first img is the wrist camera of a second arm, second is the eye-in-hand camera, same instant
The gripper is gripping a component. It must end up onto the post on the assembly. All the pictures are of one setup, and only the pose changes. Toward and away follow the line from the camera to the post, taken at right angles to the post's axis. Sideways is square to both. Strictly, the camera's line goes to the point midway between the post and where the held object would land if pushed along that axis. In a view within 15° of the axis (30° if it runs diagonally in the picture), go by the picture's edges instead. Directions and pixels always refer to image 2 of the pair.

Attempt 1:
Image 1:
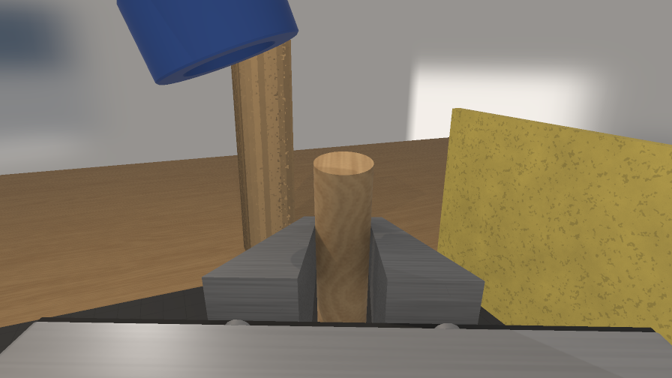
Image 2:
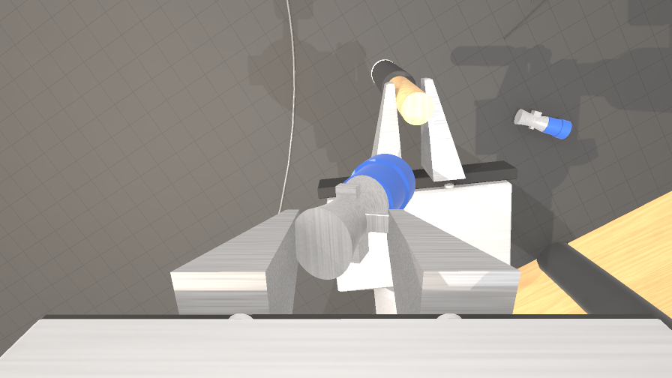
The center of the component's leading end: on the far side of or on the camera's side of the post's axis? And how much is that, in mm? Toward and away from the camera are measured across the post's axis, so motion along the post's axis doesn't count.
14.2 mm to the far side
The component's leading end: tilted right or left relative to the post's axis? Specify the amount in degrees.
15.4° right
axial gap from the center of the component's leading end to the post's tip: 28.4 mm

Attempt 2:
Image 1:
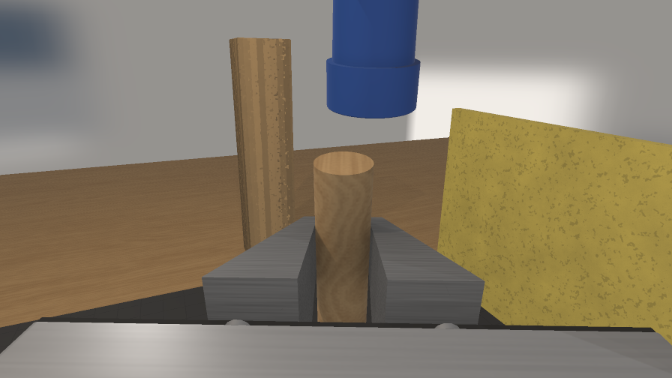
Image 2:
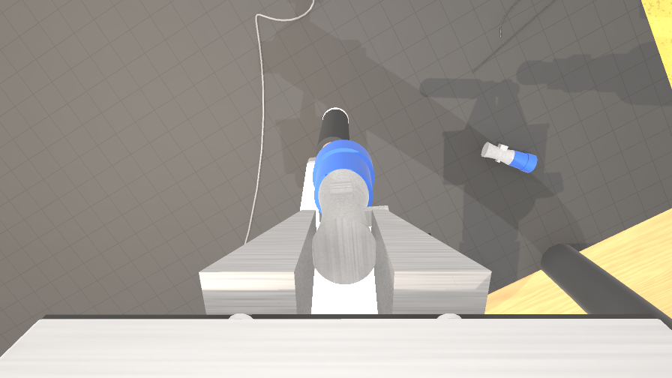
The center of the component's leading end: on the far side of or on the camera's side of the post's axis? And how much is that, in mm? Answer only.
17.8 mm to the camera's side
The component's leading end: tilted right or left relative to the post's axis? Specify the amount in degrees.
0.0°
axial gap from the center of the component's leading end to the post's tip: 10.0 mm

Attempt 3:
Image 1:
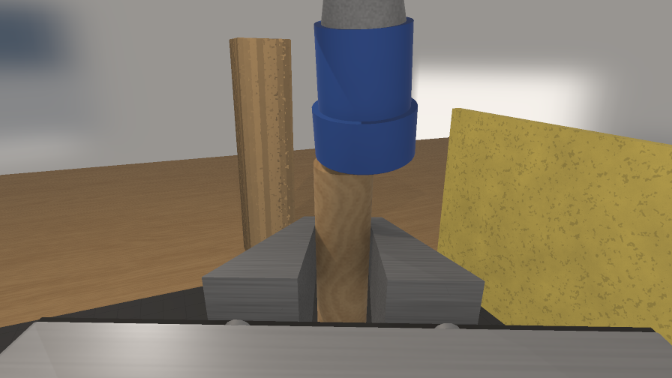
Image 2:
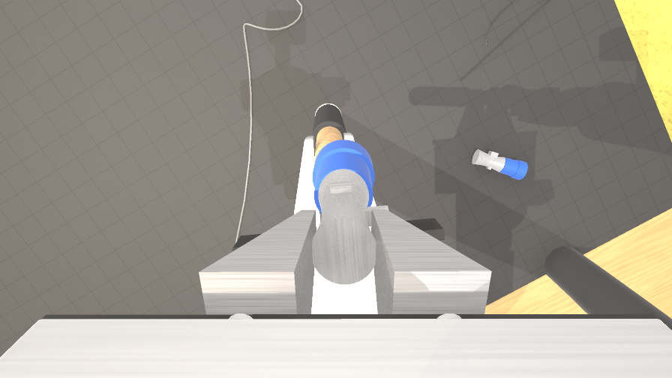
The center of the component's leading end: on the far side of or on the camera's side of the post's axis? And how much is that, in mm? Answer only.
0.8 mm to the camera's side
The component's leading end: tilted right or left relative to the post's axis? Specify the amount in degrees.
2.8° right
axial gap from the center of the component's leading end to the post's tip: 2.5 mm
